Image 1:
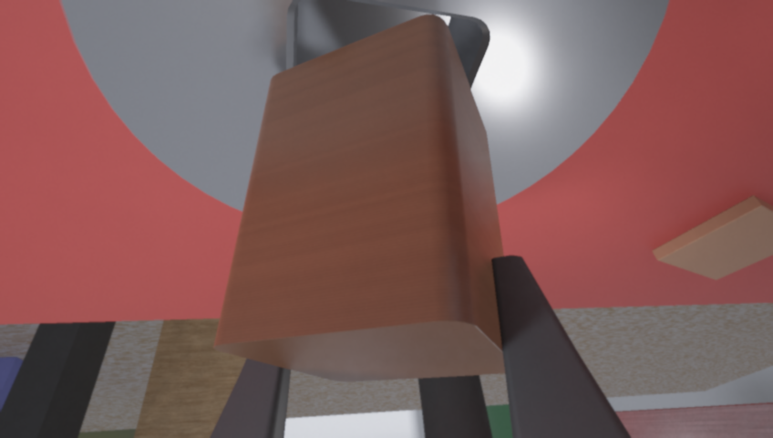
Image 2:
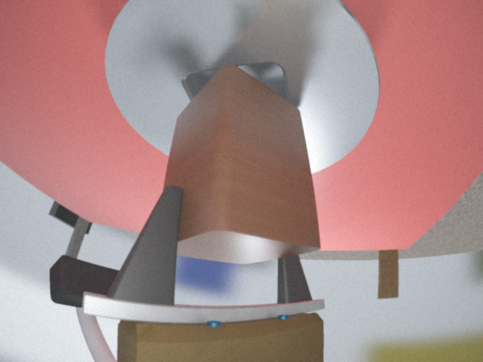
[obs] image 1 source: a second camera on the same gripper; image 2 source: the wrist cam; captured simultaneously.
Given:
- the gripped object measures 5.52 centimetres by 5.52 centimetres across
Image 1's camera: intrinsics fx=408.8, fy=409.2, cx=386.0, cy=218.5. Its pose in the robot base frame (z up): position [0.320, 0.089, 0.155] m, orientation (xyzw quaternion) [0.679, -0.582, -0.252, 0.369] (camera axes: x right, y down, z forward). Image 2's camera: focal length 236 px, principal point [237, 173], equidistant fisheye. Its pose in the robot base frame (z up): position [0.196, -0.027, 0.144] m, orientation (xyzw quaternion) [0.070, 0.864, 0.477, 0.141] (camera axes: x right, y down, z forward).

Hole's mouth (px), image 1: [379, 96]
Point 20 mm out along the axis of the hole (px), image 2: [234, 132]
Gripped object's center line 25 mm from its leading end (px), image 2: [236, 151]
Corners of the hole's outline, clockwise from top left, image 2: [181, 77], [280, 64], [291, 137], [213, 139]
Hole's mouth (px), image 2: [240, 107]
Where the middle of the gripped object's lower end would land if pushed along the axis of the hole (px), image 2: [239, 106]
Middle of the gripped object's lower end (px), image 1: [386, 113]
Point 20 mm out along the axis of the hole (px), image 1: [384, 136]
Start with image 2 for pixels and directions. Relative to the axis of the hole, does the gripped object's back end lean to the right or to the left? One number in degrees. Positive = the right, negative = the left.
10
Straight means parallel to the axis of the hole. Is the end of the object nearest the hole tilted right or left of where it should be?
left
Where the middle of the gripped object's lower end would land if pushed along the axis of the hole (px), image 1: [383, 96]
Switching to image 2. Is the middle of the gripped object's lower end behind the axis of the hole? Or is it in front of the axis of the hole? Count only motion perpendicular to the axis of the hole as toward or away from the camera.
In front
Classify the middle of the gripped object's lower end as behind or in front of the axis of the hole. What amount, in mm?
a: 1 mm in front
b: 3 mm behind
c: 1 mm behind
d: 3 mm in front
a
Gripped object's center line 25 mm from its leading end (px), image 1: [385, 176]
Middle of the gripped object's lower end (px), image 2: [237, 116]
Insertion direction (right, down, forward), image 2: [0.18, -0.85, 0.50]
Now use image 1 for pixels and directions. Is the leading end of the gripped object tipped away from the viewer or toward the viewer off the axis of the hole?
Toward
